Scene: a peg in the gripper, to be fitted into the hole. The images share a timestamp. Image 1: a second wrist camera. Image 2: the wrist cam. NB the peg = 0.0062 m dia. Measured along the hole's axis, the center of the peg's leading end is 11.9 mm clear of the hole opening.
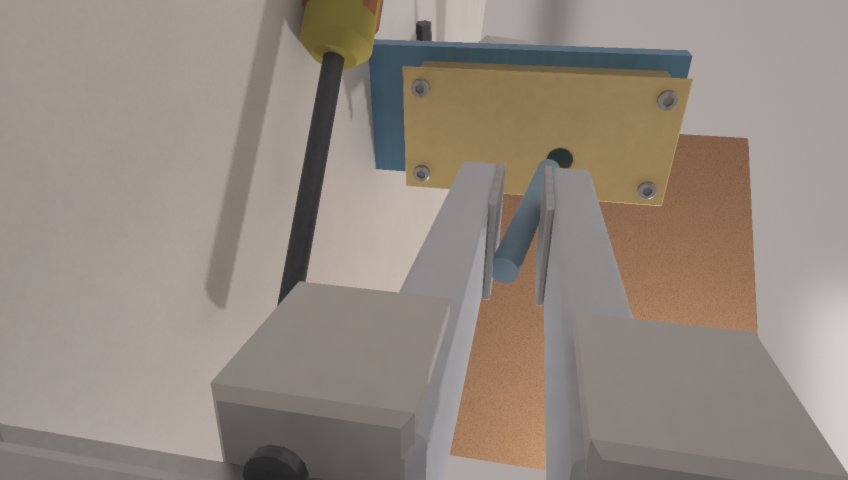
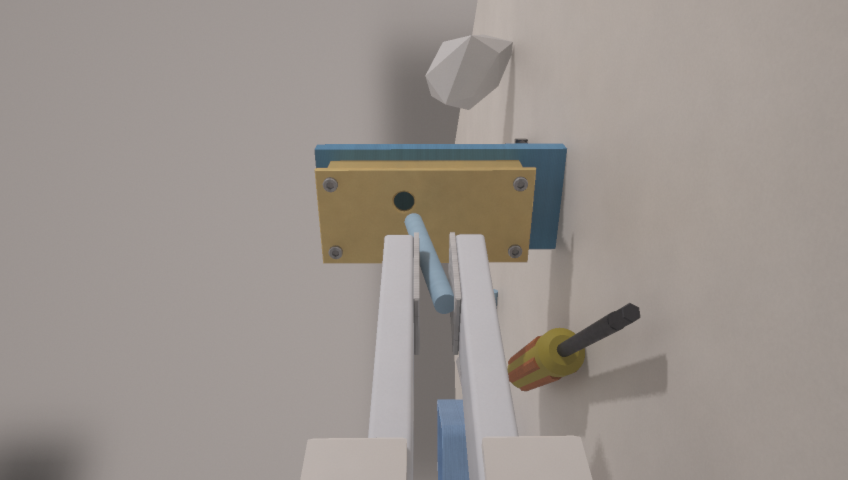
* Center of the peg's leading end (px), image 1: (548, 169)
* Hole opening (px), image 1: (559, 161)
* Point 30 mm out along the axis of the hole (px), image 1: (561, 208)
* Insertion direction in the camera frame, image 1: [0.19, -0.52, 0.83]
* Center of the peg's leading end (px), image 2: (413, 221)
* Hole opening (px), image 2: (404, 202)
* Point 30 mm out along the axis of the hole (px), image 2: (402, 237)
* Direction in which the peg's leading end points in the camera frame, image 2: [-0.18, -0.44, 0.88]
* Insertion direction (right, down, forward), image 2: [-0.02, -0.44, 0.90]
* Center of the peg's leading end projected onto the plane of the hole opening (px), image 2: (413, 208)
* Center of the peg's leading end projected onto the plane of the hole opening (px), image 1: (548, 152)
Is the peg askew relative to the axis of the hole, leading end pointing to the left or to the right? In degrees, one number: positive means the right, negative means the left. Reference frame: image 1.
+10
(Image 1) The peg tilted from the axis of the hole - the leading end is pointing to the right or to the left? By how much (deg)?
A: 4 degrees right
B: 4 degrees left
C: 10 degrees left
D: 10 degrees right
D
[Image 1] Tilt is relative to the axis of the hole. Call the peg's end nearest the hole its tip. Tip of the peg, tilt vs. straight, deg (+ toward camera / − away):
-2°
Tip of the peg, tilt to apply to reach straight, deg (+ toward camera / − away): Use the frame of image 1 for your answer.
2°
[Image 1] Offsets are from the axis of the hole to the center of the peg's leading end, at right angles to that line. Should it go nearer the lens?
No
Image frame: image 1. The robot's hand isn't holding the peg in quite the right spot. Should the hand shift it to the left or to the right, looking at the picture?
It should shift it to the right.
